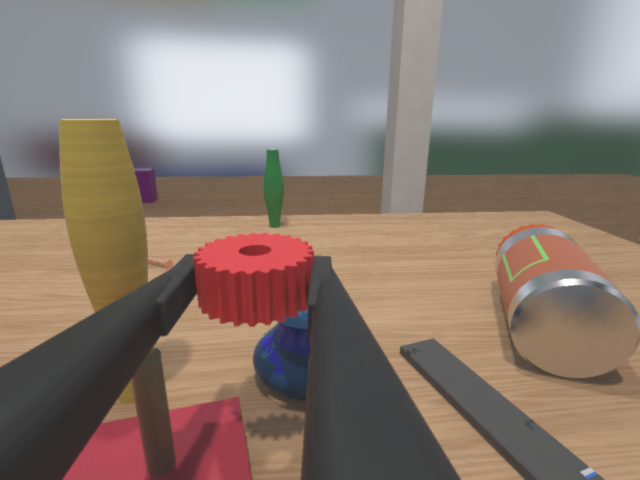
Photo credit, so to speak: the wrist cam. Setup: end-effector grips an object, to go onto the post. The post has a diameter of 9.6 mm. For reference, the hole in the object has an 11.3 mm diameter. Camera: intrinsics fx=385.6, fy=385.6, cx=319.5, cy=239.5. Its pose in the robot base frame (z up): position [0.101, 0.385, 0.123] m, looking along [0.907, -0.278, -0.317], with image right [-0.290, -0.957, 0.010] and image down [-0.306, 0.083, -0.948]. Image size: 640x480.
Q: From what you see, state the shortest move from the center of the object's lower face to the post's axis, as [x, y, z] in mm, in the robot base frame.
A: [-12.5, 37.1, 0.0]
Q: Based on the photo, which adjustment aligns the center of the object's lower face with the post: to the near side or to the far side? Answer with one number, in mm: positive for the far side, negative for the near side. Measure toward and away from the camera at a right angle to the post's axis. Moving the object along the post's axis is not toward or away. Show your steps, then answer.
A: Bottom at [257, 297], post at [144, 356]
Gap along the axis ≈ 9.2 mm
Pushed straight on, it lands at [258, 319]
Its miss has a component of 18.1 px to the far side
Scale that way ≈ 1.57 px/mm
Offset = 18.1 / 1.57 = 11.5 mm
=> -11.5
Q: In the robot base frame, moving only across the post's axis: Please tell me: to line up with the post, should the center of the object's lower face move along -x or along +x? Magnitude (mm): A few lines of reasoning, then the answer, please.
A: Move right ≈ -37.5 mm, along [0.03, -1.00, 0.00]
Move to the far side ≈ -11.5 mm, along [1.00, 0.03, 0.00]
x: -37.5 × 0.03 + -11.5 × 1.0 = -12.6 mm
=> -x, 12.6 mm
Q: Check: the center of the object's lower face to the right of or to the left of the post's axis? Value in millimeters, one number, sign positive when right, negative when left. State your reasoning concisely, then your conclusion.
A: Bottom at [257, 297], post at [144, 356]
Gap along the axis ≈ 9.2 mm
Pushed straight on, it lands at [258, 319]
Its miss has a component of 116.2 px right
Scale that way ≈ 3.1 px/mm
Offset = 116.2 / 3.1 = 37.5 mm
=> 37.5
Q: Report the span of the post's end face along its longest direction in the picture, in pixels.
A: 34 px
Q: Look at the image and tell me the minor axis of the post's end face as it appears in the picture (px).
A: 17 px
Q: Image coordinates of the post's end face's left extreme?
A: [127, 359]
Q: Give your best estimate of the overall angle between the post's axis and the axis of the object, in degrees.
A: 0°
